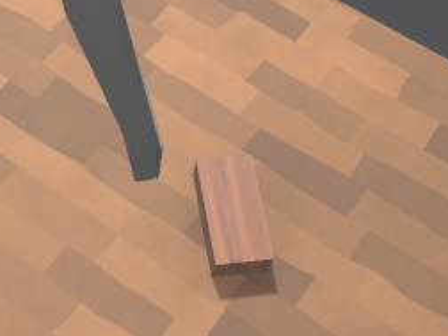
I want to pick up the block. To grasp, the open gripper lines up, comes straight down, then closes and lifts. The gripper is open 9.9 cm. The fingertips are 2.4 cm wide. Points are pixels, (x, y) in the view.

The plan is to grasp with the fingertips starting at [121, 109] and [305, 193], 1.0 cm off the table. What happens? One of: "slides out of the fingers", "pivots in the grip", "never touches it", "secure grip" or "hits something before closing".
slides out of the fingers
